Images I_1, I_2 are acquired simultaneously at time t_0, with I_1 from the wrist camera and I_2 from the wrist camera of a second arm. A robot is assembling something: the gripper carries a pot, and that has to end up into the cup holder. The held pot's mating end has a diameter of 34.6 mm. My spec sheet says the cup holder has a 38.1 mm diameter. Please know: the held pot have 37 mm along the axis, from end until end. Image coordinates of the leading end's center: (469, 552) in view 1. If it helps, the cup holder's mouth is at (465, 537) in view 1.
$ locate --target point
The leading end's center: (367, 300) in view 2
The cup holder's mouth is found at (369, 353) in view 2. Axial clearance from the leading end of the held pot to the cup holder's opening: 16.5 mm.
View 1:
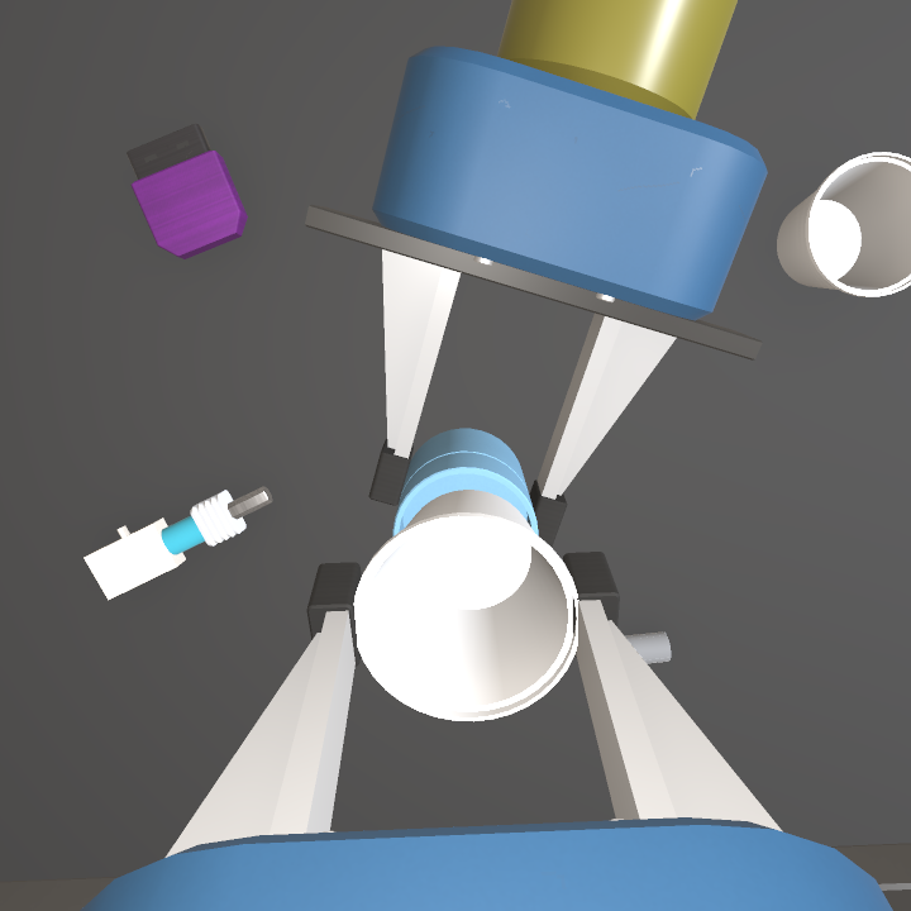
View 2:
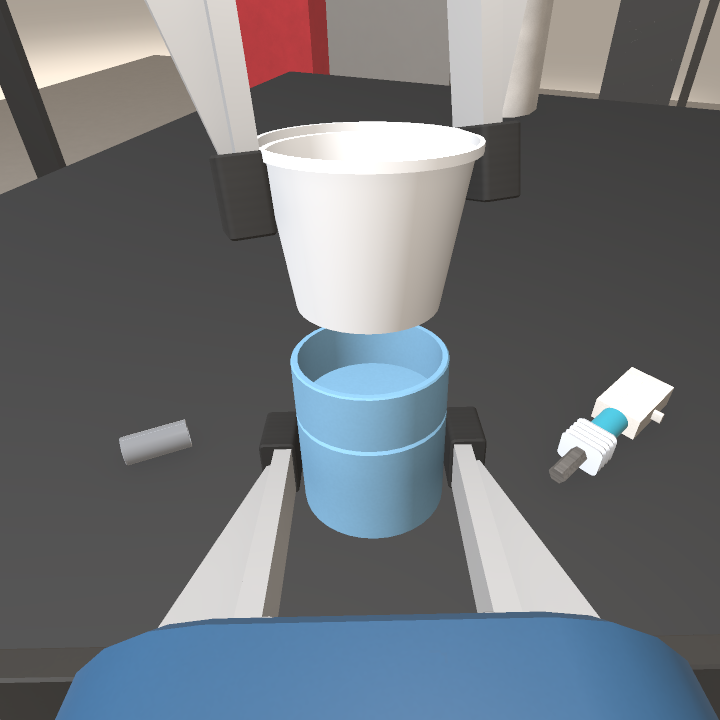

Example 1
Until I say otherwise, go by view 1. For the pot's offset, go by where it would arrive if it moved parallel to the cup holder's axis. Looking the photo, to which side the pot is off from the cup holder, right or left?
Right
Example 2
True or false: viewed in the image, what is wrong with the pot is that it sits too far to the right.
True
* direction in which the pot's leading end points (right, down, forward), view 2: [0.01, 0.86, 0.51]
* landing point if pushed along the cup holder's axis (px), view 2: (369, 358)
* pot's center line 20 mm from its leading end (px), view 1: (467, 586)
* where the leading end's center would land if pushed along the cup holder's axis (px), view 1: (468, 528)
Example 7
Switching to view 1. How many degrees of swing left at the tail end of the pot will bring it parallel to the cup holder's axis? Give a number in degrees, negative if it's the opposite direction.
-1.7
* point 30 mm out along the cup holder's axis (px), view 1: (466, 583)
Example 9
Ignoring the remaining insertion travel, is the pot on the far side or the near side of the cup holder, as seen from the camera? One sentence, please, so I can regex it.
It is on the near side.
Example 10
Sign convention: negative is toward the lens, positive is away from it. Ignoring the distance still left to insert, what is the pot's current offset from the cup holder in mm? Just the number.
-2.5
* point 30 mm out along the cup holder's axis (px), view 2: (366, 243)
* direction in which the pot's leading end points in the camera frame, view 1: [0.03, -0.27, 0.96]
